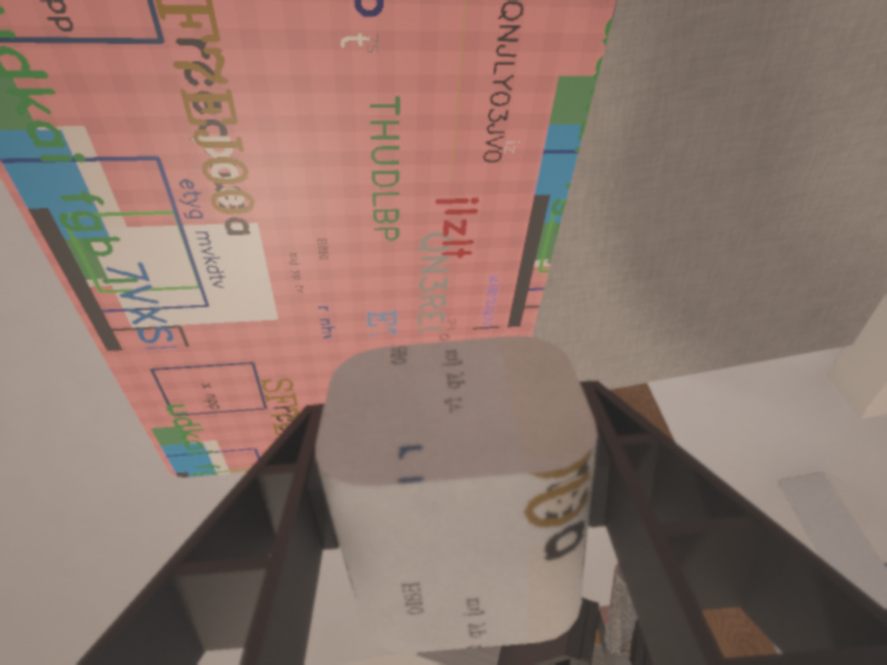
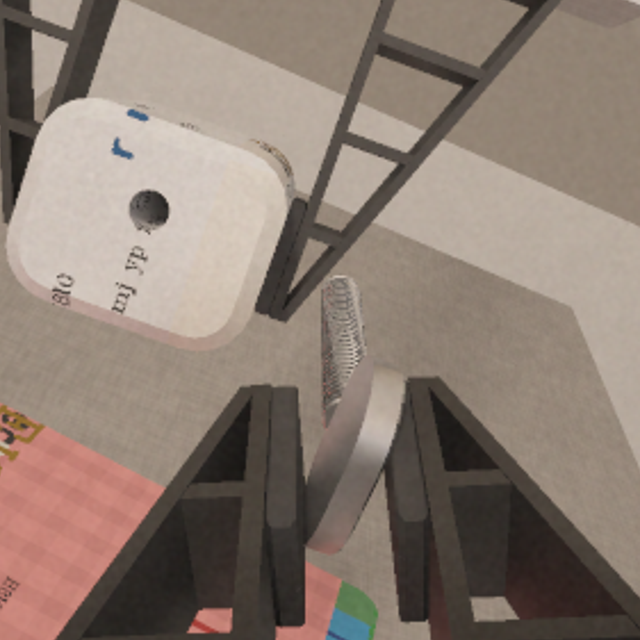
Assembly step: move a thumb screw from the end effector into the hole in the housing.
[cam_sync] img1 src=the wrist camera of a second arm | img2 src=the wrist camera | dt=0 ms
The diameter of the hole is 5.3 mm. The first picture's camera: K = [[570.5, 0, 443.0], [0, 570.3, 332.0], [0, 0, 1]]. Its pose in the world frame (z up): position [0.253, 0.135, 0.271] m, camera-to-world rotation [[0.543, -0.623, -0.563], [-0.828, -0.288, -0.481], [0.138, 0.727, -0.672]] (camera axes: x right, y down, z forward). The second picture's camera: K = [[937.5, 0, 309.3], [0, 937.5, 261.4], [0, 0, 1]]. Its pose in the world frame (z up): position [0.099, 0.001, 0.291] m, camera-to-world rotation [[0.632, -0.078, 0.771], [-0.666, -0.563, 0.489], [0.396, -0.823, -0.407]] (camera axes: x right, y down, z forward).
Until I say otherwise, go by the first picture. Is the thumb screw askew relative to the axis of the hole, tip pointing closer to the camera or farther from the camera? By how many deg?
closer, 11 deg
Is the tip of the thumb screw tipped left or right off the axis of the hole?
left
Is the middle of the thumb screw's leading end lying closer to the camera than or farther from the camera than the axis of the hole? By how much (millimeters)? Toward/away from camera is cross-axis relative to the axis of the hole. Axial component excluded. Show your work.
The first picture: tip at x=630, y=571, hole at x=468, y=585
The second picture: tip at x=340, y=292, hole at x=149, y=210
Let g be the gap along the axis, d the offset away from the first picture's camera, and s the offset to the right in the first picture
s ≈ 25.4 mm
In the first picture it looks -0.1 mm out along the axis: 0.55 g - 0.81 d + 0.19 s = -0.1
In the second picture it looks -15.5 mm out along the axis: 0.21 g + 0.57 d - 0.79 s = -15.5
Solving: g = 1.8 mm, d = 7.3 mm
Answer: farther, 7.3 mm
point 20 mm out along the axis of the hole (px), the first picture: x=474, y=653
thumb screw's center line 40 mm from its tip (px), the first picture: x=614, y=655
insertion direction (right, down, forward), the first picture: [-0.08, -0.84, -0.53]
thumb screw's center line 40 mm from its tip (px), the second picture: x=350, y=466
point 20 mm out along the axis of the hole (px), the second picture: x=113, y=230
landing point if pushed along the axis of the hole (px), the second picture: x=340, y=289
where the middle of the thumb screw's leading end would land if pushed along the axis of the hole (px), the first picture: x=631, y=565
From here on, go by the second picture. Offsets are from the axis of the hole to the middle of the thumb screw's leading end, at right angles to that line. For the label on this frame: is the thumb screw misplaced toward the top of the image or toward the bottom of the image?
Bottom
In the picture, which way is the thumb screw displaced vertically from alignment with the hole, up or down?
Down
